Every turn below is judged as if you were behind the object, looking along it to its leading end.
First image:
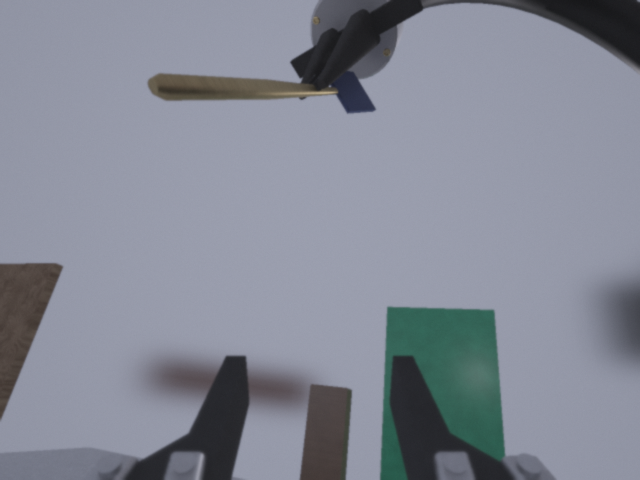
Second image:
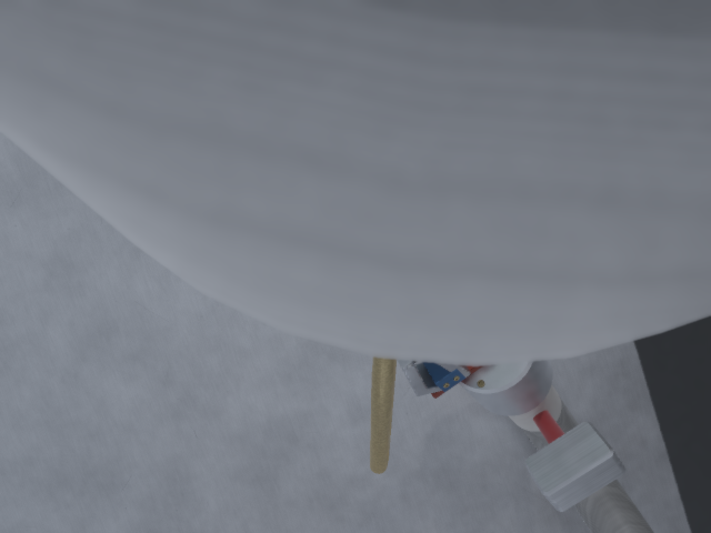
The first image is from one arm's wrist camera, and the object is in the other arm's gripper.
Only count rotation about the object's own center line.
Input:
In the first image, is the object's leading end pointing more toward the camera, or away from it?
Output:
Toward
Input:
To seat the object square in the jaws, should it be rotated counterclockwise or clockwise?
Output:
Counterclockwise
